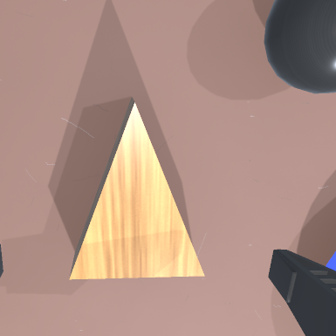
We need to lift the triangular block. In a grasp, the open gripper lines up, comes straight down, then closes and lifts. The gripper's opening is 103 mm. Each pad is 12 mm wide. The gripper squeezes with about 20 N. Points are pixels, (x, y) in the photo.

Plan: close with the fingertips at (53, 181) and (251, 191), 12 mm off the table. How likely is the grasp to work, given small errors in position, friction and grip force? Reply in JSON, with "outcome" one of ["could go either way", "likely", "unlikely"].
{"outcome": "likely"}
